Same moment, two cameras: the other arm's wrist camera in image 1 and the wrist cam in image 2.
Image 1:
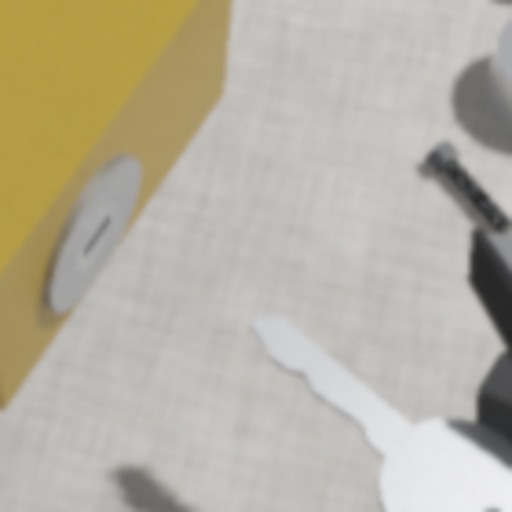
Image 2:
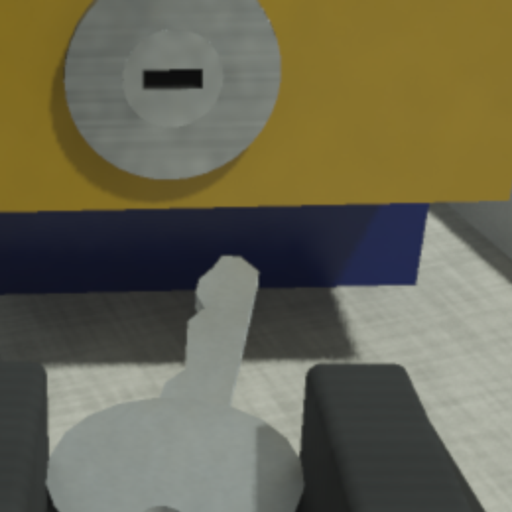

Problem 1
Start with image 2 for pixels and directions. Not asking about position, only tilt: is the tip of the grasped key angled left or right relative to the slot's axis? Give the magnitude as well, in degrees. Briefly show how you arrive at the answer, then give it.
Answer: Tip at (231, 263)
30 mm back along its center line: (193, 408)
If it were straight, that would be at (265, 410)
The difference has a component of 69.1 px left
At about 10.02 px/mm, that's 69.1 / 10.02 = 6.9 mm
Its tail end leans asin(6.9 / 30) = 13° that way, so its tip points right
=> 13° right

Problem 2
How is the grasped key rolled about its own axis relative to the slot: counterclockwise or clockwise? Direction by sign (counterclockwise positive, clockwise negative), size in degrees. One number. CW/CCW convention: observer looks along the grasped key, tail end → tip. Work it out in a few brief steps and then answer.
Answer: Across its tip, its midline runs from (222, 262) to (240, 264)
Matched to the slot, that would run from (222, 262) to (240, 264)
So it's rolled about 0°
=> 0

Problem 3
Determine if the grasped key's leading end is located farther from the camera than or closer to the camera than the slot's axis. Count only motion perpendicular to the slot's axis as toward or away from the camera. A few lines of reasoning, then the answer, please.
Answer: Image 2: tip at (231, 263), slot at (172, 79)
Image 1: tip at (255, 323), slot at (96, 236)
Let g be the gap along the axis, d the offset away from image 2's camera, and s the offset to the right in image 2
s ≈ 2.1 mm
In image 2 it looks 22.0 mm out along the axis: 0.37 g + 0.93 d - 0.01 s = 22.0
In image 1 it looks 29.9 mm out along the axis: 0.96 g + 0.27 d + 0.06 s = 29.9
Solving: g = 27.4 mm, d = 12.8 mm
=> farther

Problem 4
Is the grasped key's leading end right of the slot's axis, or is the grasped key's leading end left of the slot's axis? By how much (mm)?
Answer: 2.1 mm right
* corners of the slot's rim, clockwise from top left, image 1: (109, 214), (109, 222), (84, 257), (84, 249)
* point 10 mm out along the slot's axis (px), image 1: (149, 263)
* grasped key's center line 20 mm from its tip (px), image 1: (346, 400)
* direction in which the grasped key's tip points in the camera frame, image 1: [-0.71, -0.61, 0.35]
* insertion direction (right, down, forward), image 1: [-0.86, -0.44, 0.26]
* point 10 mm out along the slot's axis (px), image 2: (179, 109)
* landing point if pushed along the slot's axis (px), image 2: (208, 164)
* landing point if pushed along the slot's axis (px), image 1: (113, 249)

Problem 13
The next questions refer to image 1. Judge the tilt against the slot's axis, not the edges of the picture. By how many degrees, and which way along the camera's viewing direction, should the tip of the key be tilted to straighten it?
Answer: 6° toward the camera

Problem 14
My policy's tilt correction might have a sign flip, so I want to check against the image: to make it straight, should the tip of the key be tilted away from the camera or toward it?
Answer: The tip should be tilted toward the camera.
